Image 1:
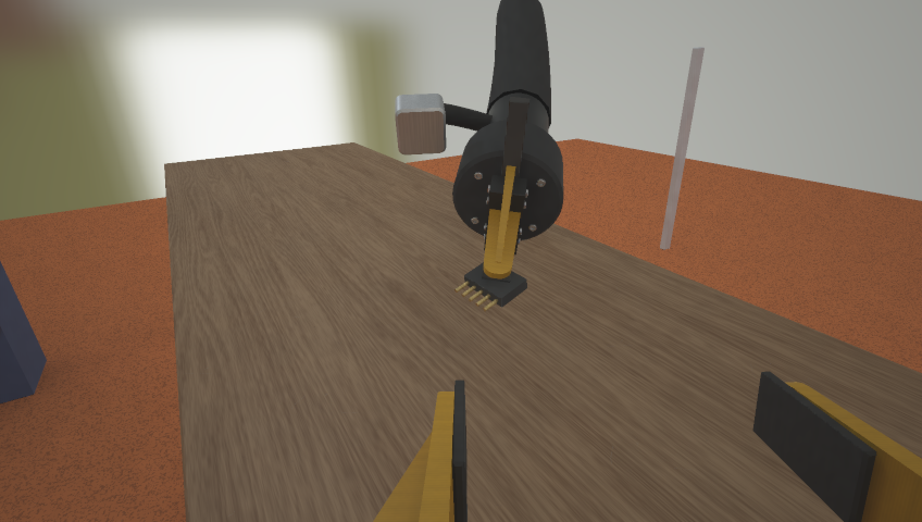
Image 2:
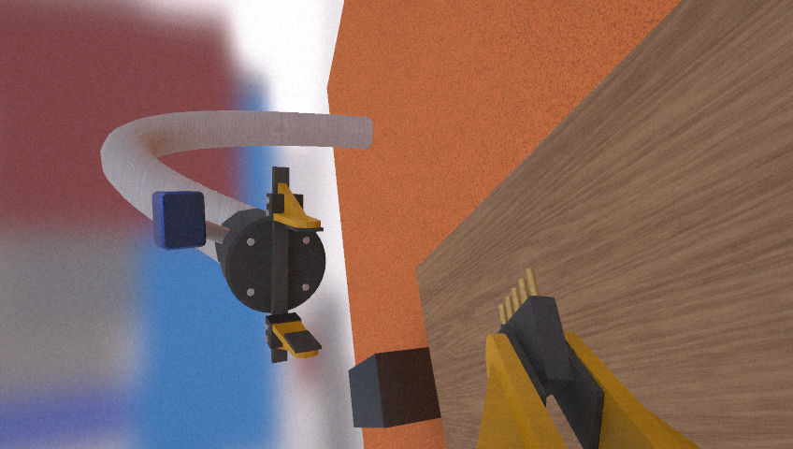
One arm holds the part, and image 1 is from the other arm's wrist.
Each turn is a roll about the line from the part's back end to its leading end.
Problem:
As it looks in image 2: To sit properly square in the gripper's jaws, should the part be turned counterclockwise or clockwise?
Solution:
counterclockwise
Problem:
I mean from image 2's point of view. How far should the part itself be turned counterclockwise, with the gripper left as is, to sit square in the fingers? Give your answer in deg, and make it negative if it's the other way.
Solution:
9
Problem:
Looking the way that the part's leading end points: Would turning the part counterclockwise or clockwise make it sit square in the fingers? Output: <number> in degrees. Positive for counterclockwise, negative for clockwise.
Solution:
9
